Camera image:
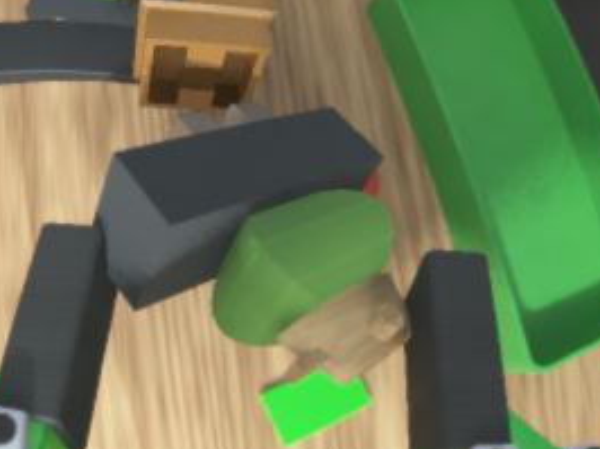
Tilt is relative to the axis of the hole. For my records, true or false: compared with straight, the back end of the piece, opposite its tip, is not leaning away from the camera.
True

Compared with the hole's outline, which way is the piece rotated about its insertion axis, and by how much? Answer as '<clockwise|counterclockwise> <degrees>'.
clockwise 17

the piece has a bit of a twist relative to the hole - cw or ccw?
cw

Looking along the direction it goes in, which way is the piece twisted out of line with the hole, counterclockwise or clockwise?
It's twisted 17° clockwise out of line.

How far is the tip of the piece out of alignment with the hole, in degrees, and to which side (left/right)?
34 degrees, left

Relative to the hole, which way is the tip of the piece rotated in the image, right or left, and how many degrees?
Left, 34 degrees

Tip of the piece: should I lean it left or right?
Right.

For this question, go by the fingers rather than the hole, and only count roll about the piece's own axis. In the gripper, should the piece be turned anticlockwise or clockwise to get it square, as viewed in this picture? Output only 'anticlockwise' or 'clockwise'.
anticlockwise
